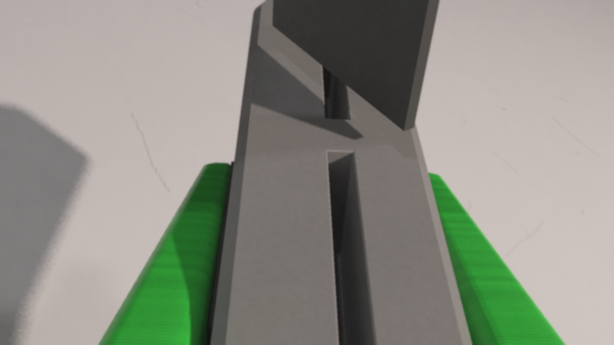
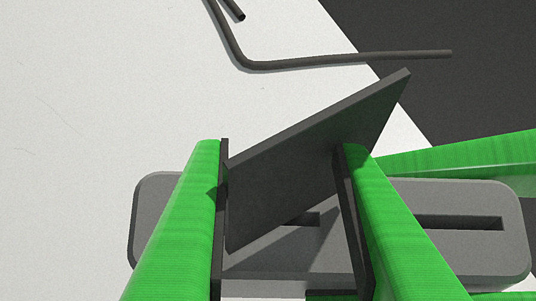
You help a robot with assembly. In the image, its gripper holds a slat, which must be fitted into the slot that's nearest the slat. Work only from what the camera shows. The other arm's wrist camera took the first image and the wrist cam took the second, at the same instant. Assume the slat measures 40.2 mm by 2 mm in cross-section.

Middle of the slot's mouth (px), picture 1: (332, 58)
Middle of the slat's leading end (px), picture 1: (335, 72)
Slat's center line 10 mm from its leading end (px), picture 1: (340, 18)
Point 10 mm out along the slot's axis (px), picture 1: (337, 10)
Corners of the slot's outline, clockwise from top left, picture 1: (319, 12), (337, 13), (349, 119), (325, 117)
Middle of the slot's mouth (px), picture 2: (242, 217)
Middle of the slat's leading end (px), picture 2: (292, 214)
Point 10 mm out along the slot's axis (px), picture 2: (242, 204)
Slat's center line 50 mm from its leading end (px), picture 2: (318, 125)
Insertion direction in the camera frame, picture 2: [-0.06, 0.44, 0.90]
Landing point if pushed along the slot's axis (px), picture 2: (291, 220)
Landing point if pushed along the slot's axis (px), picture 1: (332, 94)

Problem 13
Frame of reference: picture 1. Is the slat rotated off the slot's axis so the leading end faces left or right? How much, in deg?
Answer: 0°

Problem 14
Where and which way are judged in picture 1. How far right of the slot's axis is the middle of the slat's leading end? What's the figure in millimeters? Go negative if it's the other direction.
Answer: 0.8

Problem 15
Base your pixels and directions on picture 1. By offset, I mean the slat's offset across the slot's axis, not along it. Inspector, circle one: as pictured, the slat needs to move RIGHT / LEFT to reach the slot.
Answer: Left

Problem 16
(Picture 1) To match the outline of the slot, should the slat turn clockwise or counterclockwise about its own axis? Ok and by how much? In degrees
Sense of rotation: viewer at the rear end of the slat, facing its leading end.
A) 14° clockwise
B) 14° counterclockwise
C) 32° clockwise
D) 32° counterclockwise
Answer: C

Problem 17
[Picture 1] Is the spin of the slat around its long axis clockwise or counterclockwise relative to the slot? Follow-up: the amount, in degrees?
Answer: Counterclockwise, 32°

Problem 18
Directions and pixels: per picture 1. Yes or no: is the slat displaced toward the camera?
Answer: Yes

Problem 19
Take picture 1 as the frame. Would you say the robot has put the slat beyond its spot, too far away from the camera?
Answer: No

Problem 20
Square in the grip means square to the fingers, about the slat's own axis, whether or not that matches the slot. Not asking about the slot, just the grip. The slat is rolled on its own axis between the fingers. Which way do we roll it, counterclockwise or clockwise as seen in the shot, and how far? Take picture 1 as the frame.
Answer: Clockwise, 32°

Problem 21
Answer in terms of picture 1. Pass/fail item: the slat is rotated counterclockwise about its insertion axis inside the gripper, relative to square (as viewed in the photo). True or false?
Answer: True
